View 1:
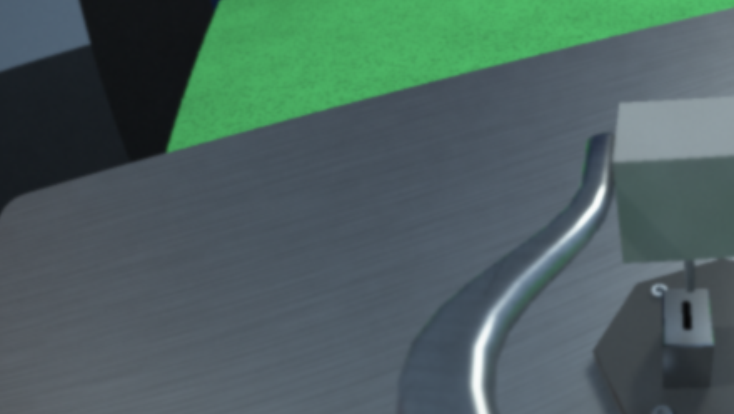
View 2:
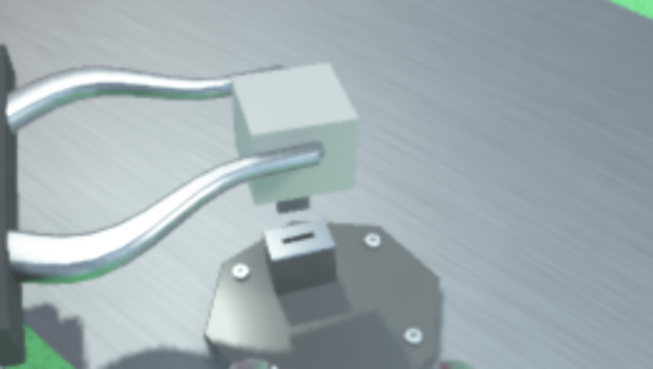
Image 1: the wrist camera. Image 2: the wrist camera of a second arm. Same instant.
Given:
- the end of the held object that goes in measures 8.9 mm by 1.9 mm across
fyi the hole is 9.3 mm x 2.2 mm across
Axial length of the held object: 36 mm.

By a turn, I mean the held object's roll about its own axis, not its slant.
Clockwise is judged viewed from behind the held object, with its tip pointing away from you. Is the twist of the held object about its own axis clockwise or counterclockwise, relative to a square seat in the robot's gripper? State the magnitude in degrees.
0°
